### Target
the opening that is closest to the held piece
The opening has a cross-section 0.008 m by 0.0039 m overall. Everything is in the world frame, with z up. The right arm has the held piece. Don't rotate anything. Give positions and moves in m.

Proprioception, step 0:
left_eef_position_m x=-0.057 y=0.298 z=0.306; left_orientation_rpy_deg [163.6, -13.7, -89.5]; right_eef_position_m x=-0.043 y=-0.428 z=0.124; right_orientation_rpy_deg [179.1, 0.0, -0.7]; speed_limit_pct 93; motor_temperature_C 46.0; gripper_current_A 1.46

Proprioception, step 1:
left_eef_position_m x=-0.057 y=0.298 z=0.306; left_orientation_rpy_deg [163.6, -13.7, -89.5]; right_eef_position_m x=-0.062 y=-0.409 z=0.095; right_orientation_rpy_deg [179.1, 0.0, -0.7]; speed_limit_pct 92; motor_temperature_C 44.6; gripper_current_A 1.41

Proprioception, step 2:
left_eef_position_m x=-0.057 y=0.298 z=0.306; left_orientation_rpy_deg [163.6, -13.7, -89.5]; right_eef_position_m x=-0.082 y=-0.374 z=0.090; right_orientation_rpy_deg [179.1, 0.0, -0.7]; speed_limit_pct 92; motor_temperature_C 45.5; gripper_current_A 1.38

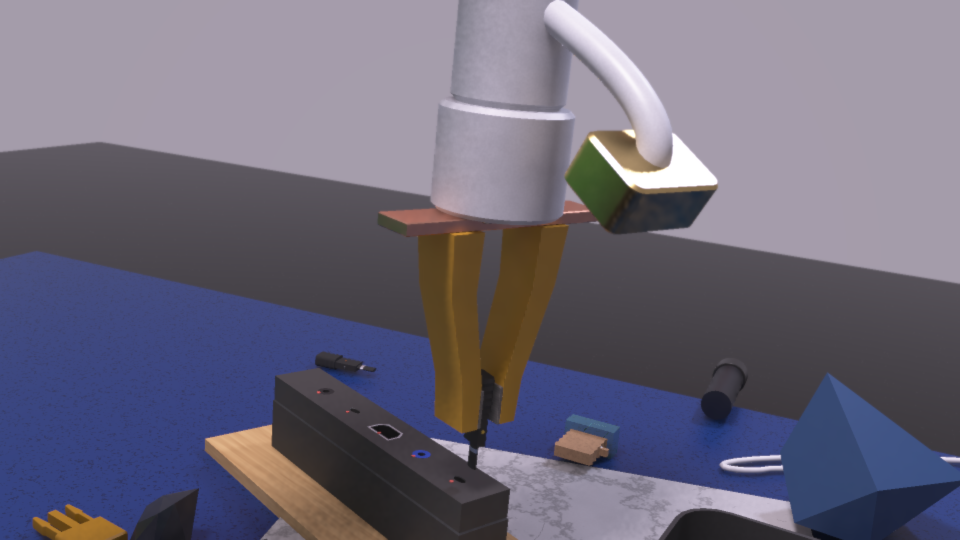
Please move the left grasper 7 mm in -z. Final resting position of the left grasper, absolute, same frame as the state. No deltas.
x=-0.057 y=0.298 z=0.299
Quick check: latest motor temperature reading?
45.5 C
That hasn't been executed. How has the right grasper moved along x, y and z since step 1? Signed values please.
x=-0.020 y=0.035 z=-0.005
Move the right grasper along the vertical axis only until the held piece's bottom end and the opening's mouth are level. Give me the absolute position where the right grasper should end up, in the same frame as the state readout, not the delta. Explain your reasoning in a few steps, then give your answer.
Now at x=-0.082 y=-0.374 z=0.090
Move by x=0.000 y=0.000 z=-0.010
x: -0.082 + 0.000 = -0.082
y: -0.374 + 0.000 = -0.374
z: 0.090 - 0.010 = 0.080
So: x=-0.082 y=-0.374 z=0.080
